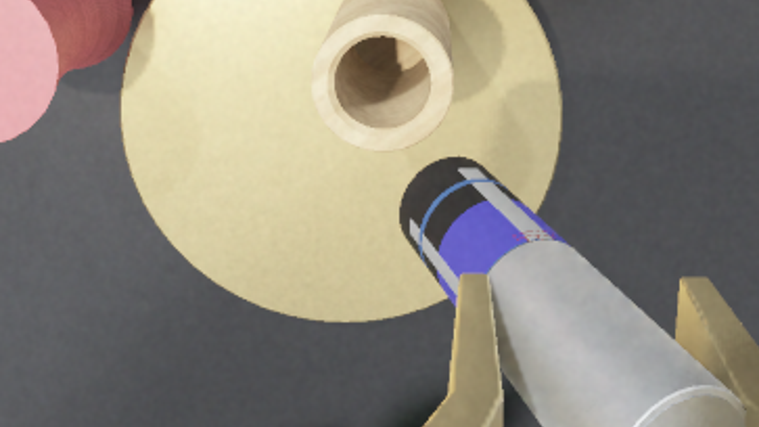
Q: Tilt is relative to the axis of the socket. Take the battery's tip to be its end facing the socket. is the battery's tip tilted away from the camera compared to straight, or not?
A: yes
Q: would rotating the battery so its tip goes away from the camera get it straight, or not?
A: no
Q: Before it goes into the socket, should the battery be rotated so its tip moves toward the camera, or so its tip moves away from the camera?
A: It should be rotated so its tip moves toward the camera.
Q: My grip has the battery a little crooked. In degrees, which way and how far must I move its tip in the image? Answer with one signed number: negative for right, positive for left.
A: -21.1°
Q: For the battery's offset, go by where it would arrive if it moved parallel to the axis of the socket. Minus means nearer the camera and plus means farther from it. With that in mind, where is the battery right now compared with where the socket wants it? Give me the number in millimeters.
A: +14.0 mm
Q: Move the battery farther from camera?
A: No
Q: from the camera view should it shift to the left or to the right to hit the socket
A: to the left
